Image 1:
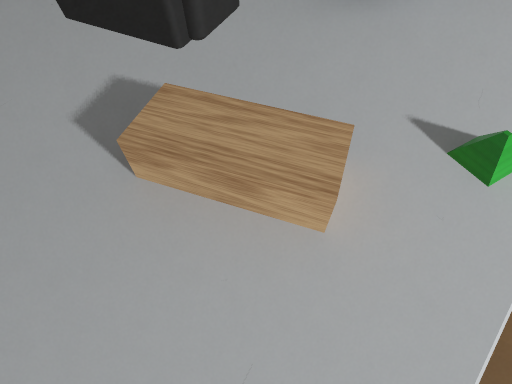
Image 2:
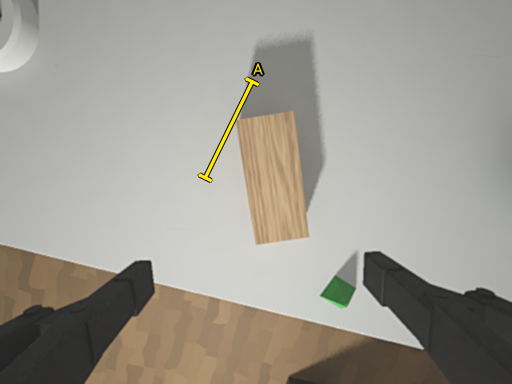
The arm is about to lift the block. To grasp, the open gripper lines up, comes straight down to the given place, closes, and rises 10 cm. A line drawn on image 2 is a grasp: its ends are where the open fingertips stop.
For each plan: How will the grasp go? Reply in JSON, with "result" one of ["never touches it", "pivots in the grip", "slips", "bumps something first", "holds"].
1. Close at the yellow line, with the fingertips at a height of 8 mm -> {"result": "slips"}
